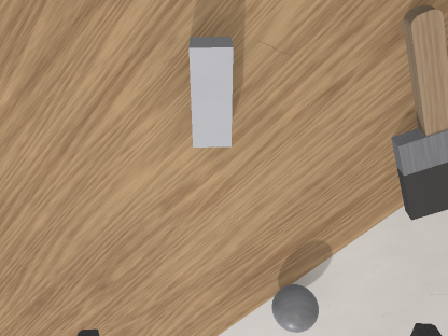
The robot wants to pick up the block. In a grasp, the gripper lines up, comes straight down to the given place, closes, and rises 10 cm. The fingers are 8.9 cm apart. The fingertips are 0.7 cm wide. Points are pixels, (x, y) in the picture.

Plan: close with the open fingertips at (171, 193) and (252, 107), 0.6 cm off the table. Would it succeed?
No.
